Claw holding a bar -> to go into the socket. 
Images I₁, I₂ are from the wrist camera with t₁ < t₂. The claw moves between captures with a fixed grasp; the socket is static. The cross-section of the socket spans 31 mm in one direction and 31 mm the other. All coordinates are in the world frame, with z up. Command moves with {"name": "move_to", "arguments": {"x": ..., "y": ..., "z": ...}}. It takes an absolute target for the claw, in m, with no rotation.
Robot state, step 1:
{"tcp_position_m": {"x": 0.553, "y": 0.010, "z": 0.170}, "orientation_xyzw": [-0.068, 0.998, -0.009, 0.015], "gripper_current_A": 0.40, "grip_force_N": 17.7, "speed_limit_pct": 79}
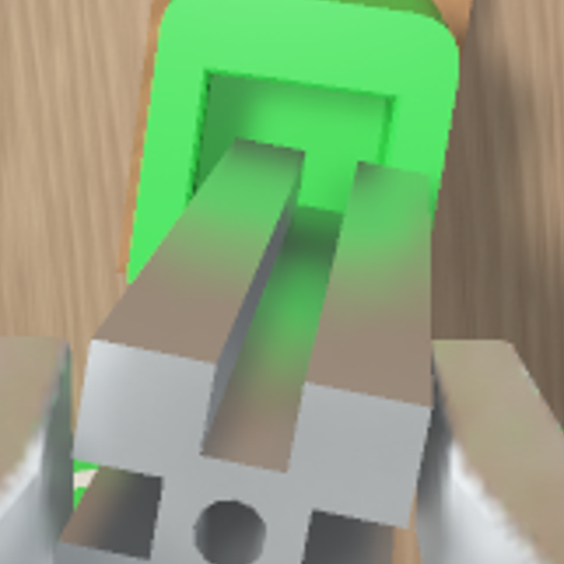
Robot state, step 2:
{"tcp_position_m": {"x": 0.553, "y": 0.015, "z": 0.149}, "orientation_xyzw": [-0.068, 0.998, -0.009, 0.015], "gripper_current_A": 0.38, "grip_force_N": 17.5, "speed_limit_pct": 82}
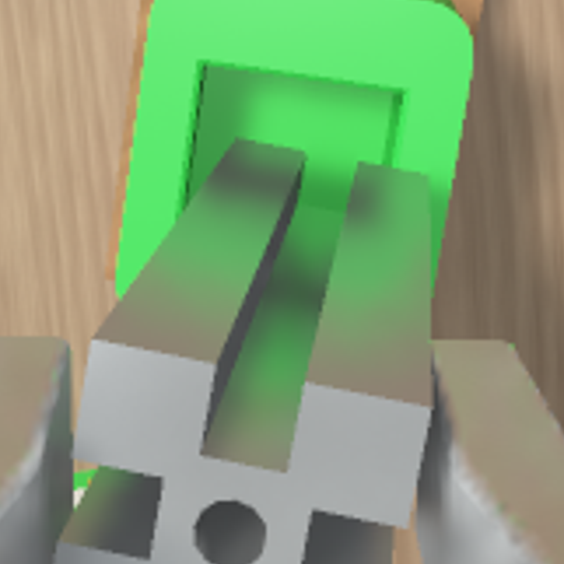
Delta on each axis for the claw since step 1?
{"x": 0.000, "y": 0.005, "z": -0.021}

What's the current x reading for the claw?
0.553
